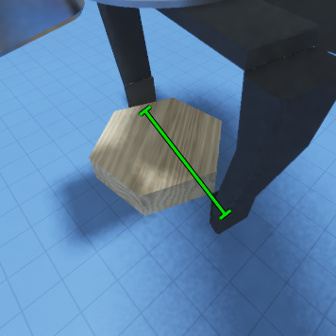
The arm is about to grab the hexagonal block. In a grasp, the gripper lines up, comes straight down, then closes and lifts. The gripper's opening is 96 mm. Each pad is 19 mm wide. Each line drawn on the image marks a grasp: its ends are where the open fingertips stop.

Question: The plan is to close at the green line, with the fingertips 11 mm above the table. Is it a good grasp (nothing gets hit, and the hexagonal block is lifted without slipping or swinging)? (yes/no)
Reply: yes
